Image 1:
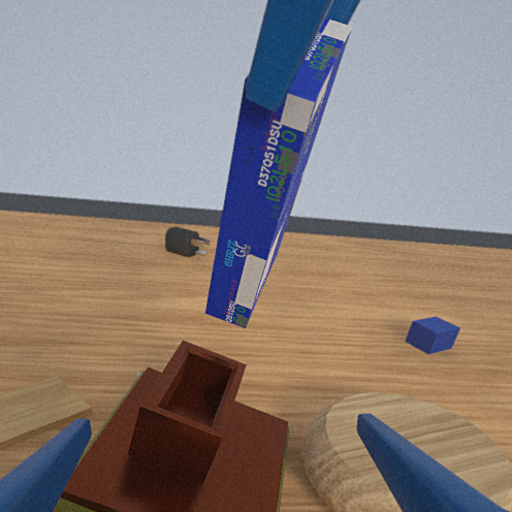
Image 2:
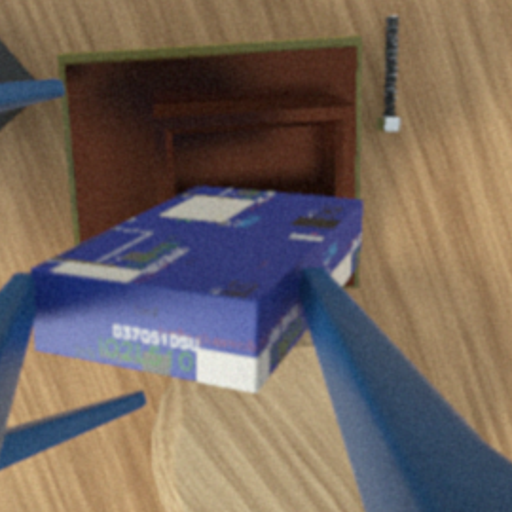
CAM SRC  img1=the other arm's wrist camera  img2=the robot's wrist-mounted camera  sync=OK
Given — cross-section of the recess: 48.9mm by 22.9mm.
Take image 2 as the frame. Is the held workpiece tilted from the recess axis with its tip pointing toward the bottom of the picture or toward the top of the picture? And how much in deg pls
1 deg down

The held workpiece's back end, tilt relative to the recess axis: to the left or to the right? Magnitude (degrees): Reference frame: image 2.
25 deg left

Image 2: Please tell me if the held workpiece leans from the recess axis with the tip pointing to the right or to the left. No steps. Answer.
right

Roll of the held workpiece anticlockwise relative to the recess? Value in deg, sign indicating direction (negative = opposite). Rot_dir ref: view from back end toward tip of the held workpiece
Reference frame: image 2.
-2

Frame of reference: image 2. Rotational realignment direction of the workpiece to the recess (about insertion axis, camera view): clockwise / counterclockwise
counterclockwise

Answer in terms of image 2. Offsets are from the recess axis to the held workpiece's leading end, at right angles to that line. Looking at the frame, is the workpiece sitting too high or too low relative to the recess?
Too low

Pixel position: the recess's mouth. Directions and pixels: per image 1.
(200, 382)

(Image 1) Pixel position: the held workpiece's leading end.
(243, 282)

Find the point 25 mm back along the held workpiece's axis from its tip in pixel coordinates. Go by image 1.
(257, 228)

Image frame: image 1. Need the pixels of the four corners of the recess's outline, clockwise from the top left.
(190, 348), (234, 366), (212, 424), (158, 403)

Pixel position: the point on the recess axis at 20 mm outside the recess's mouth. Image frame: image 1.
(213, 345)

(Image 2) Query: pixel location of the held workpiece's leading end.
(276, 223)

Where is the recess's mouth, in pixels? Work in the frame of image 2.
(255, 168)

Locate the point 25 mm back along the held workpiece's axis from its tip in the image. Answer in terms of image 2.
(241, 249)

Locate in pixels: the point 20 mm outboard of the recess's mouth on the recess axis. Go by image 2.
(263, 183)

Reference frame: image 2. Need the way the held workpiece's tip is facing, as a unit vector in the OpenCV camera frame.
[0.44, -0.23, 0.87]

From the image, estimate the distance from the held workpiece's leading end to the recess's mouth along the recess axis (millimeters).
49.5

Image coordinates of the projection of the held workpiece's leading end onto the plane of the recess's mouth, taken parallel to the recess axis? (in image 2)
(255, 177)

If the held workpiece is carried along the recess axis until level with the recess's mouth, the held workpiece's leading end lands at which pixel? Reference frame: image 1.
(205, 385)

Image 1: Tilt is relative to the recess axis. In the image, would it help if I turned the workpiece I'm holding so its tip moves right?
No

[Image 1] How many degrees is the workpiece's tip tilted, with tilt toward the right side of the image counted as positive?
4°
